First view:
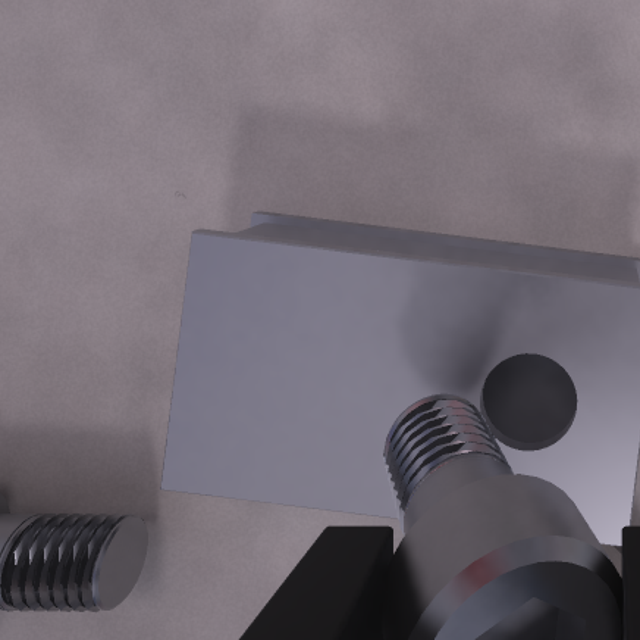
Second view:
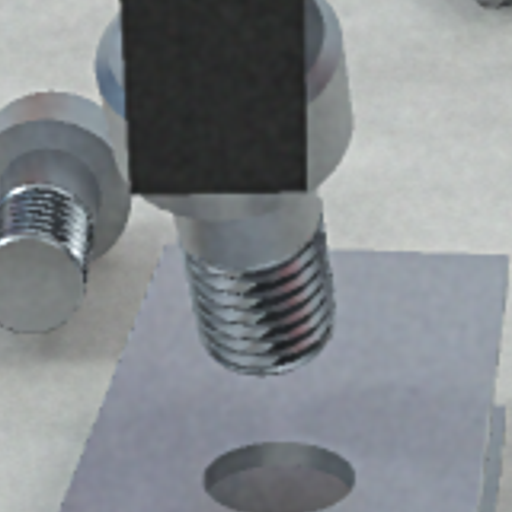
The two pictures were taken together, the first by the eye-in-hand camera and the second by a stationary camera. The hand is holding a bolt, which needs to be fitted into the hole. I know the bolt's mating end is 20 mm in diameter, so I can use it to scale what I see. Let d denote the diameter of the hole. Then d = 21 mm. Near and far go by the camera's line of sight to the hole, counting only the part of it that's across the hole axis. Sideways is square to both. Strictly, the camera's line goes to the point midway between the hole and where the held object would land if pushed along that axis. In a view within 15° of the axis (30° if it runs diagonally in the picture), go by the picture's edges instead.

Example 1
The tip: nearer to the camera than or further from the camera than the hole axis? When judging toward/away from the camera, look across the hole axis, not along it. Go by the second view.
Further
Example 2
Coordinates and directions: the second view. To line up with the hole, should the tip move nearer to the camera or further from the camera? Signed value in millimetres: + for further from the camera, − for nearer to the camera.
-16.7
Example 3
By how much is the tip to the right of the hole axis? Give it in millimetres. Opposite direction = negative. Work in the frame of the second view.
-1.1
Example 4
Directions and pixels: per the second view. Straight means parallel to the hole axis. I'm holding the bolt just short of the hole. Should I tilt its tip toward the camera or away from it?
Toward the camera.
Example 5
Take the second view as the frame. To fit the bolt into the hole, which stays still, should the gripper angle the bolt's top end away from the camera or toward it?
Angle the top end 24.1 degrees away from the camera.
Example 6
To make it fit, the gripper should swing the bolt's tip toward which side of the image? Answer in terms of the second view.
Left
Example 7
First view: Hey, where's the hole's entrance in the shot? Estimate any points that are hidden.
(528, 402)
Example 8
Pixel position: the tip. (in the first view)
(435, 440)
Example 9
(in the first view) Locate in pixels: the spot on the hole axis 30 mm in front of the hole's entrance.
(511, 471)
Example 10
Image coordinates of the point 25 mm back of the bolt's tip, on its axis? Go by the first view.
(465, 518)
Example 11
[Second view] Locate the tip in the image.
(268, 325)
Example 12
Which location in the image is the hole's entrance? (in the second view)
(278, 478)
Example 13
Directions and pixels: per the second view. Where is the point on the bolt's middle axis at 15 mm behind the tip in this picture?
(255, 254)
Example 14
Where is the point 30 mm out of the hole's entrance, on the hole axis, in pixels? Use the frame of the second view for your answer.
(274, 280)
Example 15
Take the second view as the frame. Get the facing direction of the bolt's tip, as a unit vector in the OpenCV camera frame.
[0.15, 0.62, 0.77]
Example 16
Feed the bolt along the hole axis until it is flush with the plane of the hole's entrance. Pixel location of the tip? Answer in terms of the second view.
(270, 421)
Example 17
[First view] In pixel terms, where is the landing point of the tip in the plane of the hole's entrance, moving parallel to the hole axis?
(451, 408)
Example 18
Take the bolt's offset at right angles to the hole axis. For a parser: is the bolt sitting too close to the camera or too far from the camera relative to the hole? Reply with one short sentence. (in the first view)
It is too far from the camera.
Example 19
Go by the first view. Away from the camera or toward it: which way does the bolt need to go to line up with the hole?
toward
